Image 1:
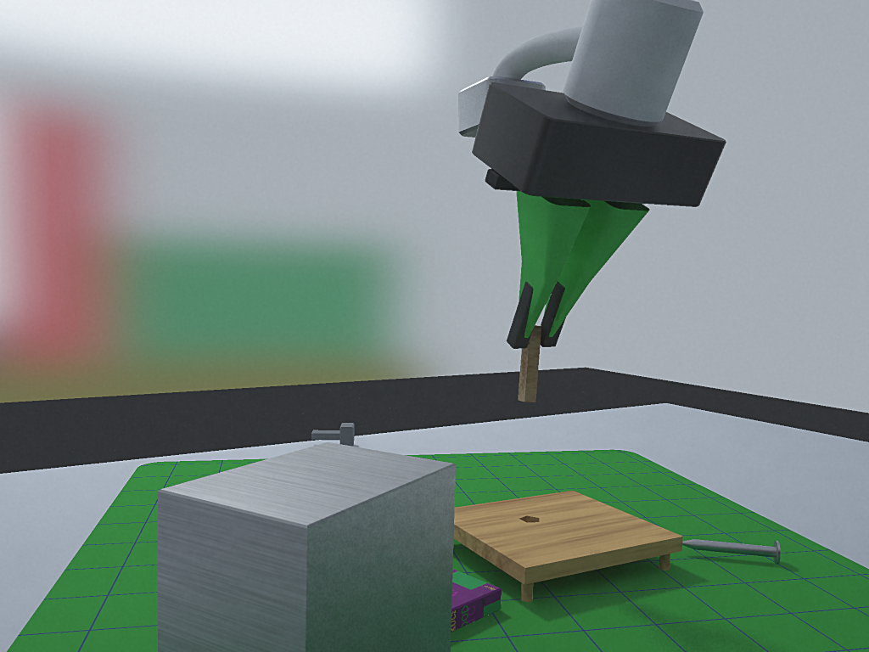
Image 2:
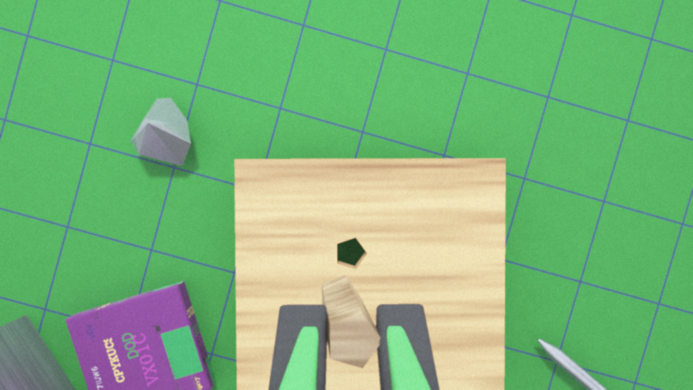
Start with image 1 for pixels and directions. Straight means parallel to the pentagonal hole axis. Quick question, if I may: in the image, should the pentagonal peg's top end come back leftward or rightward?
It should come back 2° leftward.

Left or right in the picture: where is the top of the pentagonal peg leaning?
Right

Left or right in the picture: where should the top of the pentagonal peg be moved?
Left

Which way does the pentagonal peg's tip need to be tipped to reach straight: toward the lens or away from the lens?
Away from the lens, by 2°.

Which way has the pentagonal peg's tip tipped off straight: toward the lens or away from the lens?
Toward the lens, by 2°.

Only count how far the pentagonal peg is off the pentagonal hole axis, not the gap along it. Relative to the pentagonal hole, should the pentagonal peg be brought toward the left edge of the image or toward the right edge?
It should be brought toward the right edge.

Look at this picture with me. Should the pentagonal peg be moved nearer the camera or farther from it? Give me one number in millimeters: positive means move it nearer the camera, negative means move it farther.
-4 mm

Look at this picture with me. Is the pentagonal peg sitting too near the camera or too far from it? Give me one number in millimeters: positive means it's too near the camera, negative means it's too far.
+4 mm

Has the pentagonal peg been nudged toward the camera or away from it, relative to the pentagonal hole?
Toward it
